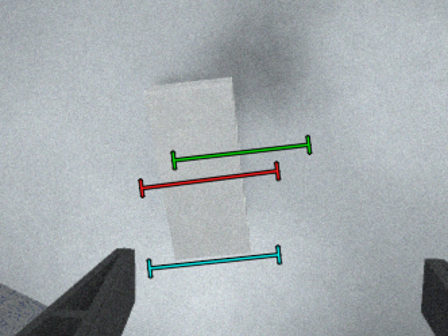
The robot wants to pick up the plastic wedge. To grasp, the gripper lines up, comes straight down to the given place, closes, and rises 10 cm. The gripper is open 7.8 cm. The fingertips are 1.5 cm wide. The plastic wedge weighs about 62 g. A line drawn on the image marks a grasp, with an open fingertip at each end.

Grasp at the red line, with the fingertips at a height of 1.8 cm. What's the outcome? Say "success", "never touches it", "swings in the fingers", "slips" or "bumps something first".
never touches it
